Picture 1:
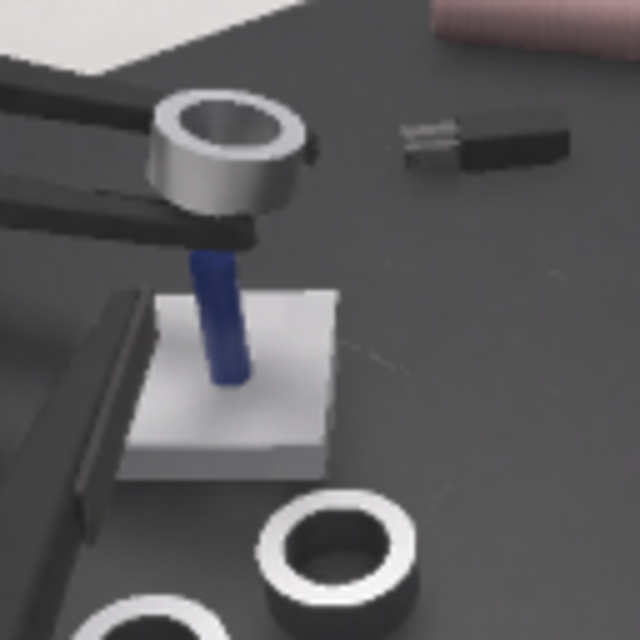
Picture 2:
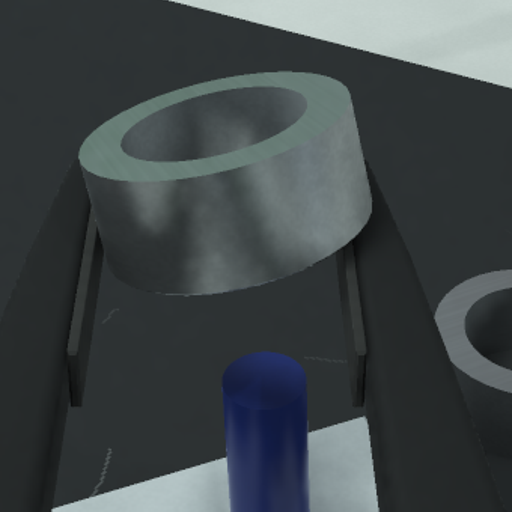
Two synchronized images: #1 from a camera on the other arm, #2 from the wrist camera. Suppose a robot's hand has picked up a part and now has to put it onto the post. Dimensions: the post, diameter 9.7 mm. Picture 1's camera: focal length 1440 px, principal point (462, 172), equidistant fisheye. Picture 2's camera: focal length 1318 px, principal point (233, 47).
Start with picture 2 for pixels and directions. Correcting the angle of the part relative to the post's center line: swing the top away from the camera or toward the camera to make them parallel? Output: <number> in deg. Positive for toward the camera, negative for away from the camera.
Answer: 11

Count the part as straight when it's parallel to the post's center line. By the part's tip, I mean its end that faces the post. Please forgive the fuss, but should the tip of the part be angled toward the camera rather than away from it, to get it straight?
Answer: No

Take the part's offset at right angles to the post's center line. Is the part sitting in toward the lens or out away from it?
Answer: out

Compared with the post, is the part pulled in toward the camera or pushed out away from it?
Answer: Pushed out

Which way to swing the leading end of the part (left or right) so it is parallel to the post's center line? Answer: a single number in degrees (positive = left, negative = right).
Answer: 10

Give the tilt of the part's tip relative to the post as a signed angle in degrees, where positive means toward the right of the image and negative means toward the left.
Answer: +10°

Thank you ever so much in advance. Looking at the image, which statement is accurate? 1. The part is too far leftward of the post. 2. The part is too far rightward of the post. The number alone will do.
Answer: 1
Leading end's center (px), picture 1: (222, 180)
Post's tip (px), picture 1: (211, 257)
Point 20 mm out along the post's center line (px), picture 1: (198, 175)
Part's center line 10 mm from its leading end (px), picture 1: (228, 136)
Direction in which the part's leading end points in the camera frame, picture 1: [-0.20, 0.87, 0.44]
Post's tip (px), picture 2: (264, 380)
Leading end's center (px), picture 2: (239, 228)
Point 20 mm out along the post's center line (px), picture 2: (257, 235)
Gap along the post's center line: 18.2 mm
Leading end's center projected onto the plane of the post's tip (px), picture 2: (246, 357)
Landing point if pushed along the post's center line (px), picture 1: (233, 255)
